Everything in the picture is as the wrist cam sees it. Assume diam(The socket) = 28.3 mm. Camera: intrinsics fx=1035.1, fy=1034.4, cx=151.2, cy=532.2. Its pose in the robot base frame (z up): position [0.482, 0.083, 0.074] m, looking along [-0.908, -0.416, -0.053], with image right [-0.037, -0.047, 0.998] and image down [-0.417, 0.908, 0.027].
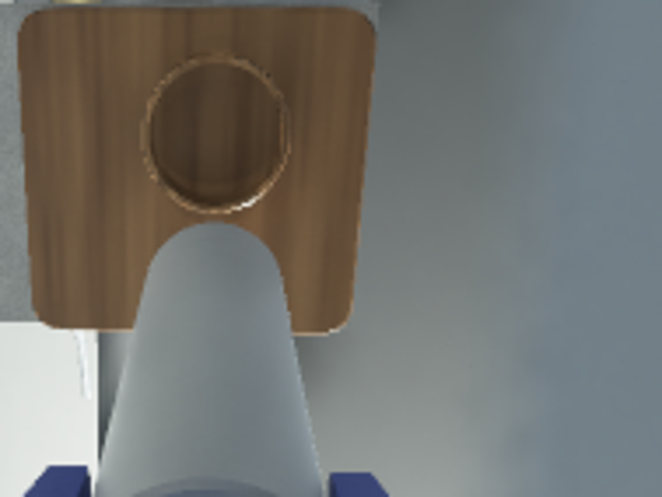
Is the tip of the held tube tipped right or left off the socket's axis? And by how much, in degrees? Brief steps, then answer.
Tip at (213, 292)
50 mm back along its center line: (211, 381)
If it were straight, that would be at (211, 381)
The difference has a component of 0.0 px right
At about 6.72 px/mm, that's 0.0 / 6.72 = 0.0 mm
Its tail end leans asin(0.0 / 50) = 0° that way
Answer: 0°
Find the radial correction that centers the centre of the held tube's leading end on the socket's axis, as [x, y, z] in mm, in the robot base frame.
[18.9, -14.3, -0.4]
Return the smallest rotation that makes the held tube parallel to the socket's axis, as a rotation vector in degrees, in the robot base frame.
[0, 0, 0]
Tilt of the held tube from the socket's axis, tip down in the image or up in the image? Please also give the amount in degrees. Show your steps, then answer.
Tip at (213, 292)
50 mm back along its center line: (211, 381)
If it were straight, that would be at (211, 381)
The difference has a component of 0.0 px down in the image
At about 6.37 px/mm, that's 0.0 / 6.37 = 0.0 mm
Its tail end leans asin(0.0 / 50) = 0° that way
Answer: 0°
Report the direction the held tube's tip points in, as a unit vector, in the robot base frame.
[-0.60, -0.80, 0.00]
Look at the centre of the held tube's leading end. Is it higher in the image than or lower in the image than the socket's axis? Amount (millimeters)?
23.7 mm lower
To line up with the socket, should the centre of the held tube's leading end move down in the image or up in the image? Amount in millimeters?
23.7 mm up
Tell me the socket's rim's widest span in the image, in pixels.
143
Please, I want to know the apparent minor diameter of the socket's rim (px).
134
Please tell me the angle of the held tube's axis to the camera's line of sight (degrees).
15
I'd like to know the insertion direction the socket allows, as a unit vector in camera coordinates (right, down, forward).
[0.06, -0.47, 0.88]
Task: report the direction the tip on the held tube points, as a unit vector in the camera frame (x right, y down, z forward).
[0.06, -0.47, 0.88]
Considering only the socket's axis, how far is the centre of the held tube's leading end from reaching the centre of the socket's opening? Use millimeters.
Unclear from nearly end-on: about 16 to 41 mm. A look from the side would settle it.
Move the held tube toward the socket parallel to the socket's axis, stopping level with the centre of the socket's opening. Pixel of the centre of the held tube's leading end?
(214, 250)
